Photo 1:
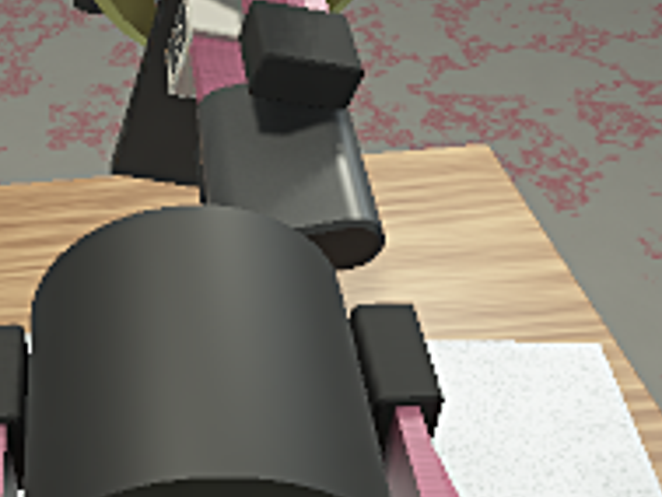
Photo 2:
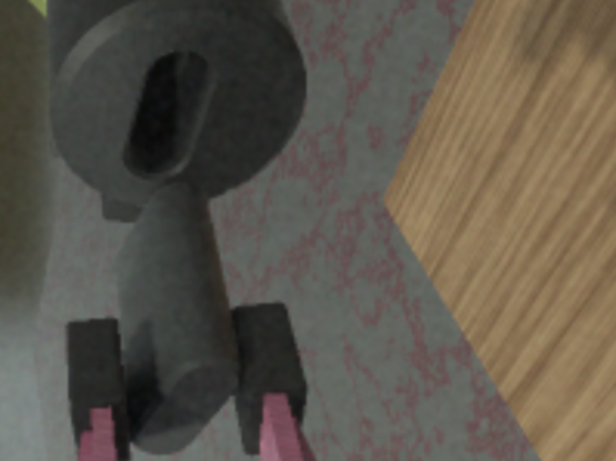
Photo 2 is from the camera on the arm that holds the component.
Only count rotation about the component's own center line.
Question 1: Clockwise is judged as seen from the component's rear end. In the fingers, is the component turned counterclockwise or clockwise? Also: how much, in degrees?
clockwise, 27.0 degrees
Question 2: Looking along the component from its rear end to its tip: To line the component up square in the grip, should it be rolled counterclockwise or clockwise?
counterclockwise
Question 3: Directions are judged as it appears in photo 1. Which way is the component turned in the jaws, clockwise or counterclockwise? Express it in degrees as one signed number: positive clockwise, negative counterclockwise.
-27.0
